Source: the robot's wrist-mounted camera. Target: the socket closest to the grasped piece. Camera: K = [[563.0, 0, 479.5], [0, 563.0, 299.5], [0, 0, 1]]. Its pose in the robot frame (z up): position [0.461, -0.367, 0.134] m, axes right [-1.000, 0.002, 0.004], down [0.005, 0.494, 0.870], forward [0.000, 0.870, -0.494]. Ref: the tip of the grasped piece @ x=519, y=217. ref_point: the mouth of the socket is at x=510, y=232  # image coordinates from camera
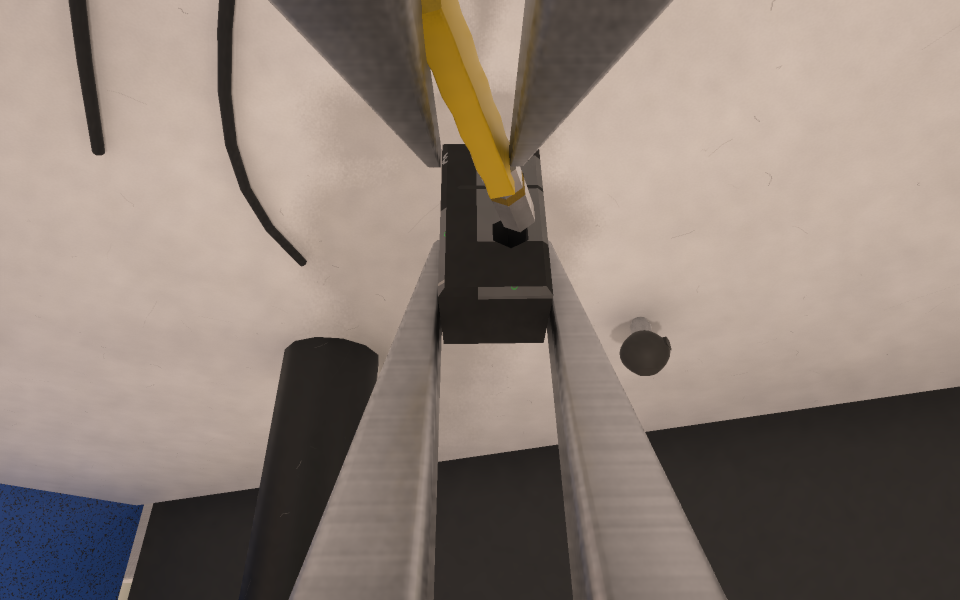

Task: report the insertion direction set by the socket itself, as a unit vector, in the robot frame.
[0.00, 1.00, 0.03]
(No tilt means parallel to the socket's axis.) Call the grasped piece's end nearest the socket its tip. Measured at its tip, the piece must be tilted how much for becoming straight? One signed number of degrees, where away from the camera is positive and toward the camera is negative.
-10°
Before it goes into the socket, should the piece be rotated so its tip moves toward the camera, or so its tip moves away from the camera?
It should be rotated so its tip moves toward the camera.
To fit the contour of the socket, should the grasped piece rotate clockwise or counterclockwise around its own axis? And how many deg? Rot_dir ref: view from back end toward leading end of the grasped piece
0°
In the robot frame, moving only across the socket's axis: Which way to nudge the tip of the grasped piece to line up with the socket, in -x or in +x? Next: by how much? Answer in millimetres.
+x, 1.8 mm
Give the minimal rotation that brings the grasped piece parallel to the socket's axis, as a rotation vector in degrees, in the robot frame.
[9, 1, -15]
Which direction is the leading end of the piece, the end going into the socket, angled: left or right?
right
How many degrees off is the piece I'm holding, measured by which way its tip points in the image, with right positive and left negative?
14°
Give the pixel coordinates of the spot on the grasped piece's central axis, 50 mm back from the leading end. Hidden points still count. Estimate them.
x=451, y=53
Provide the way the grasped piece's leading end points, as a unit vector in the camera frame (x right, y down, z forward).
[0.27, 0.37, 0.89]
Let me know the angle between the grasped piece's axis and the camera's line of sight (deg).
33°
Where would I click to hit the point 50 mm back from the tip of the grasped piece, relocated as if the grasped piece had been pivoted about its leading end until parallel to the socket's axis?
x=537, y=9
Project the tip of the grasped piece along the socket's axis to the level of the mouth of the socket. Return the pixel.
x=517, y=232
